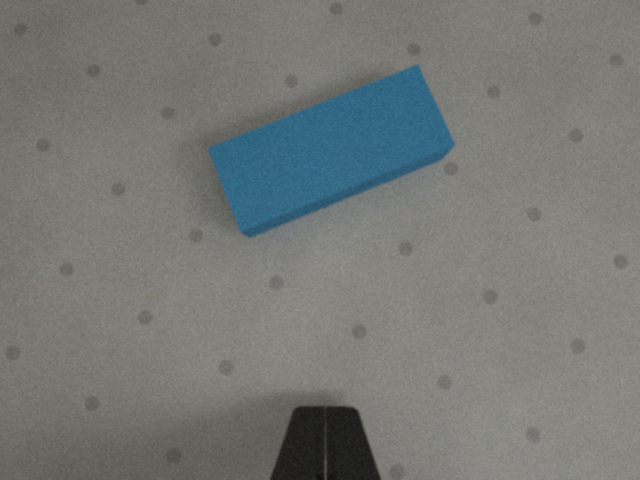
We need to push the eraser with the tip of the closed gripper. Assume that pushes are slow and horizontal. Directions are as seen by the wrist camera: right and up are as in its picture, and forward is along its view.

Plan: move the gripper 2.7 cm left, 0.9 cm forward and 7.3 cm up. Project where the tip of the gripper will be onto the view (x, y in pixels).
[222, 125]

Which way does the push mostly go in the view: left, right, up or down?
up

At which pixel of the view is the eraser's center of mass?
[330, 154]

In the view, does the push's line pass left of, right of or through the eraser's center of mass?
Left of it

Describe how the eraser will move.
It slides, and turns clockwise by about 45° (seen from above).
